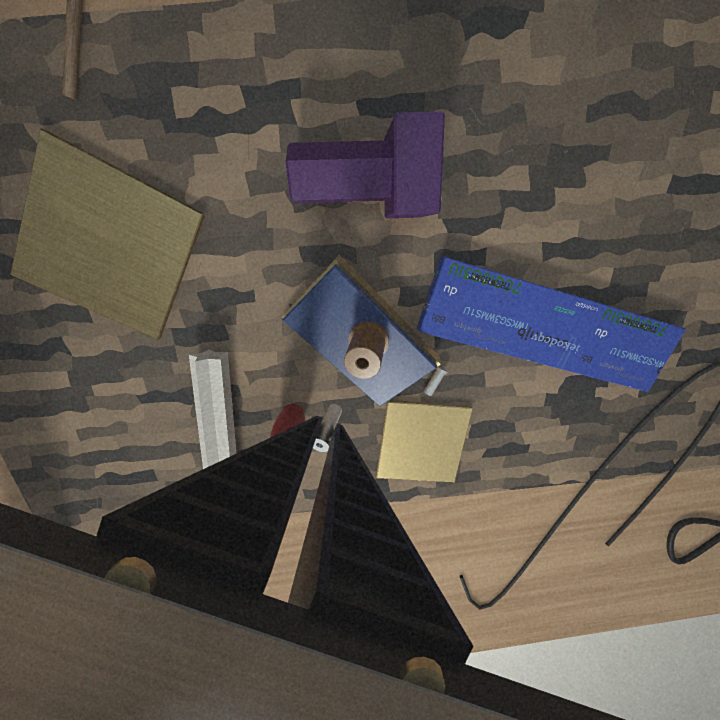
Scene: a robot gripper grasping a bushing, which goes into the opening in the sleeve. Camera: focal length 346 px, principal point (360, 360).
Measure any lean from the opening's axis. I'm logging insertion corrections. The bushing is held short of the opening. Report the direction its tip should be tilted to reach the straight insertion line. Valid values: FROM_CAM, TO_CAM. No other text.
FROM_CAM
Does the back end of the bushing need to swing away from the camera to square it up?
No
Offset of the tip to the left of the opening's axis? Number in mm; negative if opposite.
5.7
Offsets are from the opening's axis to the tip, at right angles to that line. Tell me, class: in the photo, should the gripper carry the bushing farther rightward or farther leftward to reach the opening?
It should carry it farther rightward.
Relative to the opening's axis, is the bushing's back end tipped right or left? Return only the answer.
Left
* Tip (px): (335, 408)
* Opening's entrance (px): (362, 363)
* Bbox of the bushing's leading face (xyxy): [329, 403, 342, 413]
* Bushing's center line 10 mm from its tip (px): (327, 426)
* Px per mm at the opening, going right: 1.9
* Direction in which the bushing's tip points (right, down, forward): [0.27, -0.62, 0.73]
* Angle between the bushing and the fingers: 36°
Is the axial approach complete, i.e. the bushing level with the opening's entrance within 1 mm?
No
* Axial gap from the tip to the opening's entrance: 40.8 mm
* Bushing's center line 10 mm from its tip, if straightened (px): (330, 424)
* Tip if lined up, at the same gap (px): (347, 413)
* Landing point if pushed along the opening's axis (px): (352, 359)
